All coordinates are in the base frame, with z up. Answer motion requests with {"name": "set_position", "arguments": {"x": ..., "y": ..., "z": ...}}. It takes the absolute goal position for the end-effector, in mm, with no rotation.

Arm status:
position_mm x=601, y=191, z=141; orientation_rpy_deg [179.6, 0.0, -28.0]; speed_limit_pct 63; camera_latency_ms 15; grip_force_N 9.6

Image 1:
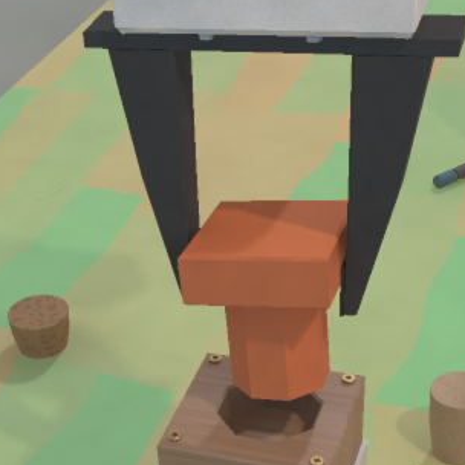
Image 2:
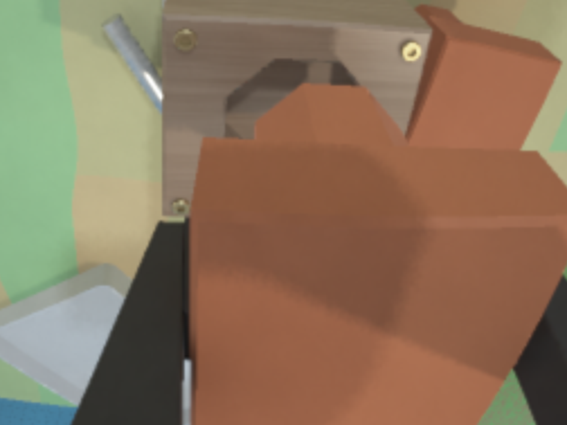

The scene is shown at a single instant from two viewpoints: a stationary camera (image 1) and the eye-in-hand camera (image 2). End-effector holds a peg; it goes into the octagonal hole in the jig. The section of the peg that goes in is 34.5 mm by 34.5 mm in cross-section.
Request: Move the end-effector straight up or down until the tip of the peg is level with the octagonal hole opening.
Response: {"name": "set_position", "arguments": {"x": 601, "y": 191, "z": 127}}
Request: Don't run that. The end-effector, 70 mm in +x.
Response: {"name": "set_position", "arguments": {"x": 671, "y": 191, "z": 141}}
